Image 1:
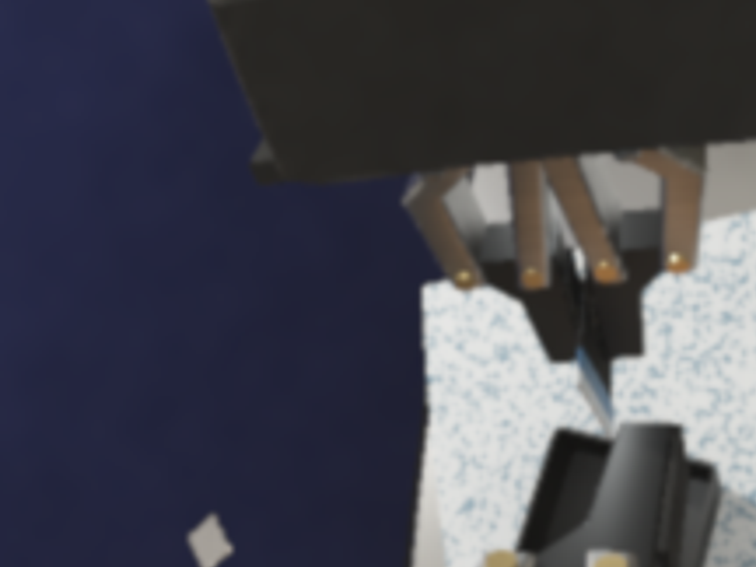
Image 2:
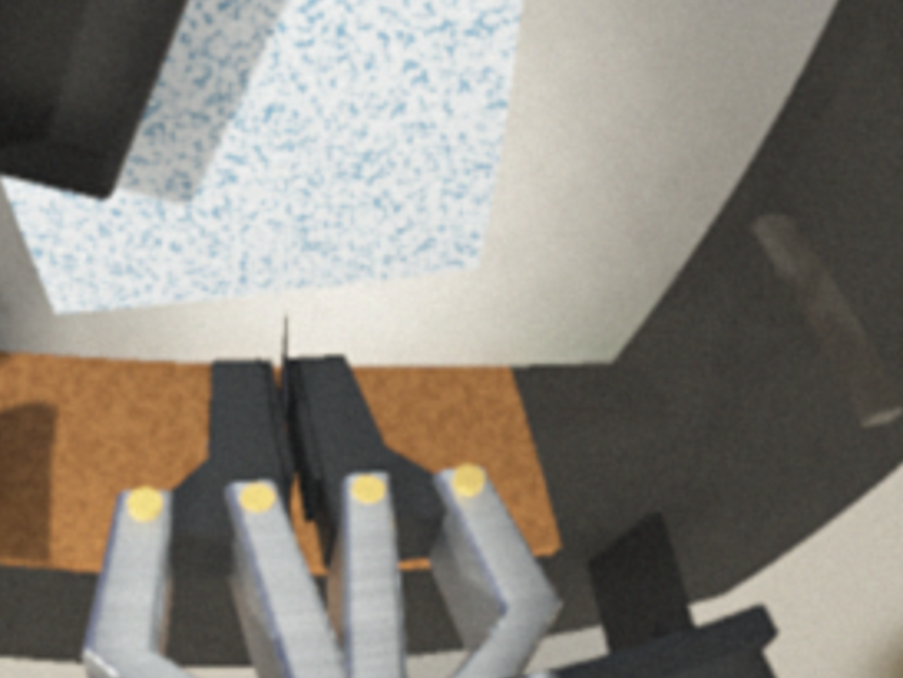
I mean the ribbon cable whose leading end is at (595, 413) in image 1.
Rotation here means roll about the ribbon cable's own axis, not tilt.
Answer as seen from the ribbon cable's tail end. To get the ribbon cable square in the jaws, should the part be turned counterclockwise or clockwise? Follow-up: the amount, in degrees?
9° counterclockwise
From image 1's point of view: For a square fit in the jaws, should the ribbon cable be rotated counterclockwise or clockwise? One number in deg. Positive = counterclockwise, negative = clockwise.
-9
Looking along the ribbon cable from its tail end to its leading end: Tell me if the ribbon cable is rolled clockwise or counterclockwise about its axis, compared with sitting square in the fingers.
clockwise
